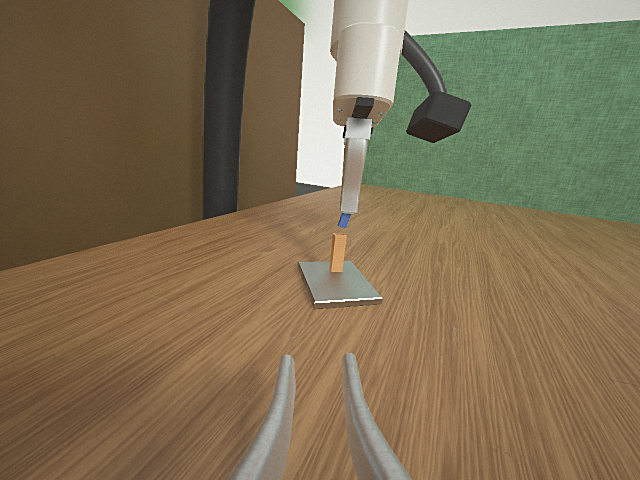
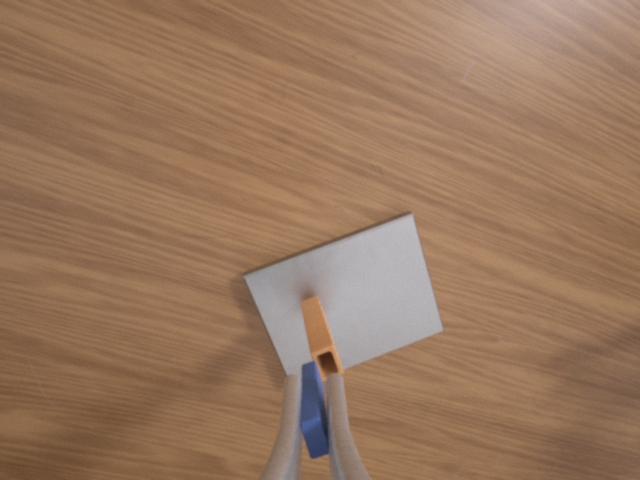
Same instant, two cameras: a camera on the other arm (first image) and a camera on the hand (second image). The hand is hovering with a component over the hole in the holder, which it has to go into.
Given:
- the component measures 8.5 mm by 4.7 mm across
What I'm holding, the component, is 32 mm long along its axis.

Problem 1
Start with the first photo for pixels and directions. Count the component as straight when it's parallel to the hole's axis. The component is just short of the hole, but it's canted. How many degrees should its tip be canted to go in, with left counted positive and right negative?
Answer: -13°
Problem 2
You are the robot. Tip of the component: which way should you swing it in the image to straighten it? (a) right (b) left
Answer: a
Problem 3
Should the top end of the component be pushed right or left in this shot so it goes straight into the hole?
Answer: Left.
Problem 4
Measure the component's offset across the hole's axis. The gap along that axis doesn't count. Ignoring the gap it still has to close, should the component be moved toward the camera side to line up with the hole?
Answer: Yes
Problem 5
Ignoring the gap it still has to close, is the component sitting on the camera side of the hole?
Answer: No
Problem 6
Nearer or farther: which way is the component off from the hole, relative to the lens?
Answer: Farther
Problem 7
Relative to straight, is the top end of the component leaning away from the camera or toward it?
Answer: It leans 6 degrees away from the camera.
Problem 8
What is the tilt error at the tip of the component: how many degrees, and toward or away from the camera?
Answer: 6° toward the camera
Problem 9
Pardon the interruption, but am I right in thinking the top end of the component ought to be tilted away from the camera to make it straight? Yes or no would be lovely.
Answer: No
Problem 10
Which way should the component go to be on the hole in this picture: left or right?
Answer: left
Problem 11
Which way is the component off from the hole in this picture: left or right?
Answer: right
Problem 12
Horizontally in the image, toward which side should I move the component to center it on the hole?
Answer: The left.
